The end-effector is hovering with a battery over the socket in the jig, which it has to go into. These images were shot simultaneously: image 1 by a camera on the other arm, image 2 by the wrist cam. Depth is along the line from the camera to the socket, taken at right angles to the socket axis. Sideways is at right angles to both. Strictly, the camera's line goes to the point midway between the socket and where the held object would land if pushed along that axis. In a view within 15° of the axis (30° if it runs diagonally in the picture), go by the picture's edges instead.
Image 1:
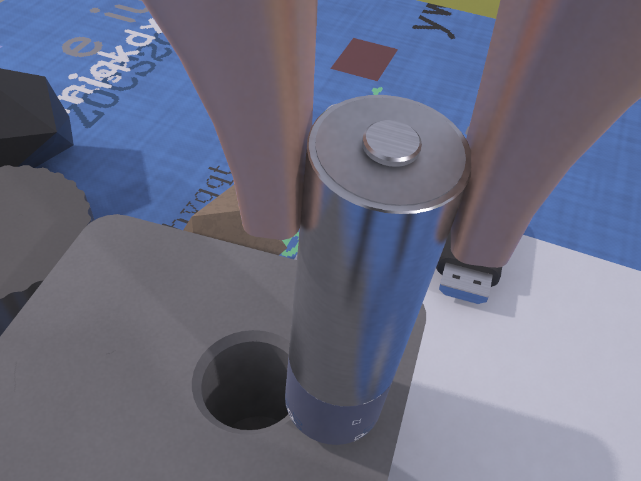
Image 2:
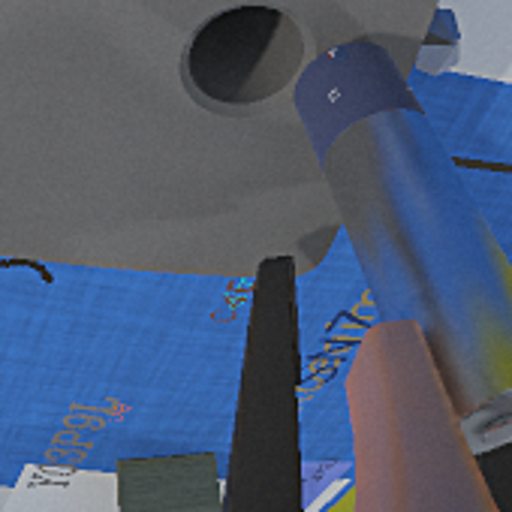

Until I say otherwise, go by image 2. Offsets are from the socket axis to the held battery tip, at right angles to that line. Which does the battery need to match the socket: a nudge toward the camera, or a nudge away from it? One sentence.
It needs a nudge toward the camera.
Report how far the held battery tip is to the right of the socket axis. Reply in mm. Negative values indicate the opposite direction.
+13.4
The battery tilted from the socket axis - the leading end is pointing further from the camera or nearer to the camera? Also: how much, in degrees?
Nearer, 5 degrees
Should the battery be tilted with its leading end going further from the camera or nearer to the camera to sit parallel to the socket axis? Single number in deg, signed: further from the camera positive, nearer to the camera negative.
+5
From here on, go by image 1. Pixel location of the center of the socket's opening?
(251, 379)
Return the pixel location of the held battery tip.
(333, 397)
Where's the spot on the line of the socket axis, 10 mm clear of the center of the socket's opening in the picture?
(249, 351)
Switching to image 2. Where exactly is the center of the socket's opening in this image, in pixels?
(248, 62)
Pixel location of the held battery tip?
(344, 83)
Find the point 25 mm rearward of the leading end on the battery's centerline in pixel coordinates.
(397, 189)
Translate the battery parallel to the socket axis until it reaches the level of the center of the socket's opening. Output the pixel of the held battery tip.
(339, 73)
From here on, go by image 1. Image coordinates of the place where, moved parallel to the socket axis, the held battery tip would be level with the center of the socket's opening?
(332, 405)
